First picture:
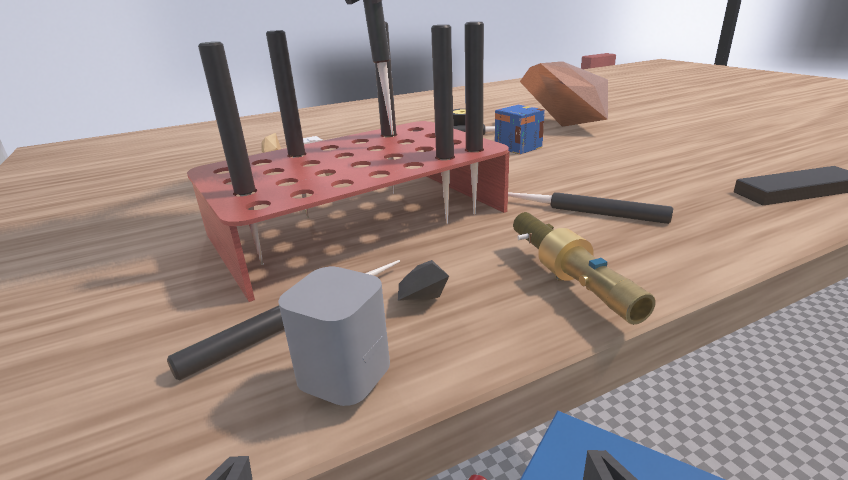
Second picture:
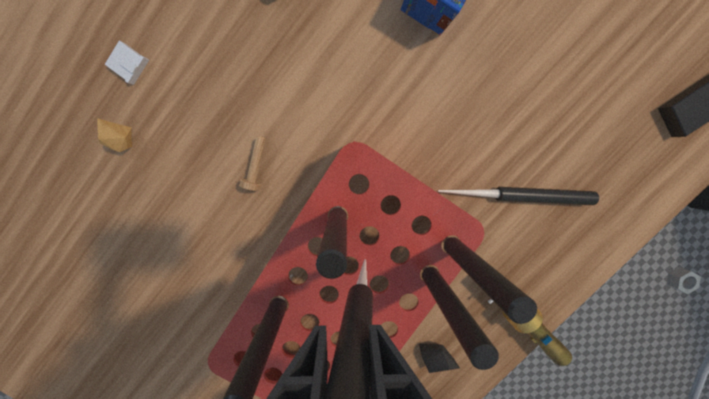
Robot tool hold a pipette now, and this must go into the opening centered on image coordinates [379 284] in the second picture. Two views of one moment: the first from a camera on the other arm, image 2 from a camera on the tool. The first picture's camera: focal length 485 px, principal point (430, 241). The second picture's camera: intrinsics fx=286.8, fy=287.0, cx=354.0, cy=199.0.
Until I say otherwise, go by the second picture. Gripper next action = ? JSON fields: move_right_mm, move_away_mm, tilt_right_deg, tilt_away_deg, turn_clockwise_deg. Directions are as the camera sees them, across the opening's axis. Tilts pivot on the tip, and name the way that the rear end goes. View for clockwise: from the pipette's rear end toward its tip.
{"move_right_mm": 5.4, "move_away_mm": 20.2, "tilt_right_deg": 5, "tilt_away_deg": 4, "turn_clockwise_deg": 0}
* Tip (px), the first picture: (392, 134)
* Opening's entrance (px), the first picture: (393, 156)
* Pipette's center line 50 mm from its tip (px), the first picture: (379, 49)
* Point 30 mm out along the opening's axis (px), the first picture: (389, 105)
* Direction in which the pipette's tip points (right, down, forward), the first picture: [0.12, 0.92, 0.38]
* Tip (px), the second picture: (365, 260)
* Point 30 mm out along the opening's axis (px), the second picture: (386, 312)
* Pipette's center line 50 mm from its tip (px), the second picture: (359, 302)
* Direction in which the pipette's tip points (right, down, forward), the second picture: [0.08, -0.13, 0.99]
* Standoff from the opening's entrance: 7.8 mm
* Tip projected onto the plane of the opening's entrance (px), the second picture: (364, 255)
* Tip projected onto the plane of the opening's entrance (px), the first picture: (393, 146)
